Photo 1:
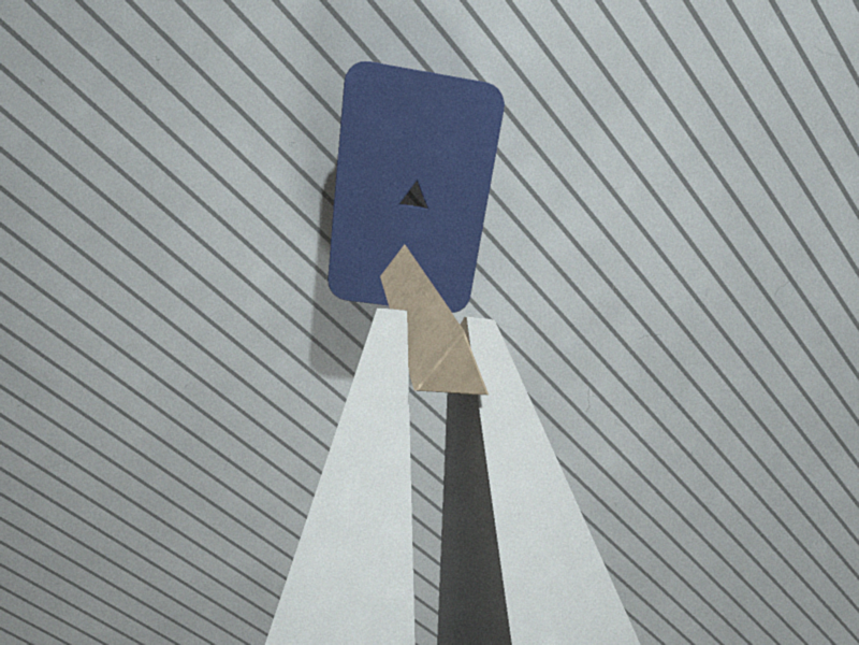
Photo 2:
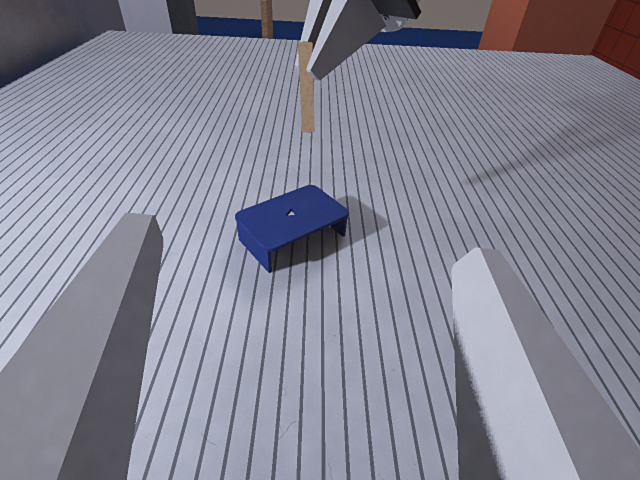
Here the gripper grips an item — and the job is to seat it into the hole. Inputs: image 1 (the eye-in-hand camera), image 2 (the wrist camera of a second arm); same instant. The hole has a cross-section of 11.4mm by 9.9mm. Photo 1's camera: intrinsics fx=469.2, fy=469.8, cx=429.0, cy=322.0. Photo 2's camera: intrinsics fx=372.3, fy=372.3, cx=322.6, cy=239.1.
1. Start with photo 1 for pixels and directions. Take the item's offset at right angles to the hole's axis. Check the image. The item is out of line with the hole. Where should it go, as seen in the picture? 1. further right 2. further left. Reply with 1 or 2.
1

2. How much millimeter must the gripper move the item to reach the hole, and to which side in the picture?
6 mm to the right

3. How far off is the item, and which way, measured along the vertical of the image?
12 mm toward the bottom

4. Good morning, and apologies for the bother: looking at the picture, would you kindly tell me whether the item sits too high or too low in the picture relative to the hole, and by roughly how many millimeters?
Too low, by 12 mm

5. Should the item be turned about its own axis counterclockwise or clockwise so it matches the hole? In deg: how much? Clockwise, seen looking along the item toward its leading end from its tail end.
0 degrees

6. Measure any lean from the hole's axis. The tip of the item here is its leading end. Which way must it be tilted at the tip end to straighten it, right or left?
right

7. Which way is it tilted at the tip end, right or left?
left
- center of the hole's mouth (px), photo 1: (414, 198)
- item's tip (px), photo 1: (401, 267)
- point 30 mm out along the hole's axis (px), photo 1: (417, 204)
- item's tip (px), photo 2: (308, 131)
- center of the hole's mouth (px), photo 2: (292, 212)
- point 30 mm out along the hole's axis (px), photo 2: (291, 183)
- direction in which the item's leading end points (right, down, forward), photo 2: [0.01, 0.80, 0.59]
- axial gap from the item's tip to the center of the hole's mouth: 75 mm
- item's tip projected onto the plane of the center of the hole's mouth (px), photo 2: (306, 210)
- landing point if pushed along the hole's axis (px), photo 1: (399, 228)

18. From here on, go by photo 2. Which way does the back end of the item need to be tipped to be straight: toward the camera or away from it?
The back end needs to be tipped toward the camera.

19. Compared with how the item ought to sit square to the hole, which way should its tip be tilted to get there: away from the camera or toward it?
Away from the camera

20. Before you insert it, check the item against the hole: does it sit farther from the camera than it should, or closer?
Farther

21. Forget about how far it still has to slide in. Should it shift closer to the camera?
Yes
